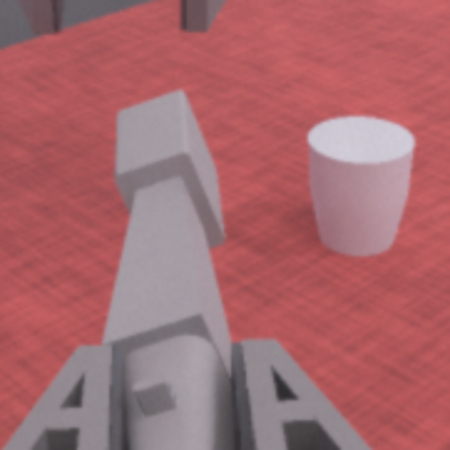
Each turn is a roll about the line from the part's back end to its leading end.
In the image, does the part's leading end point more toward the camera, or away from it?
away

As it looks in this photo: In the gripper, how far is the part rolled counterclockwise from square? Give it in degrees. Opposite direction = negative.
19
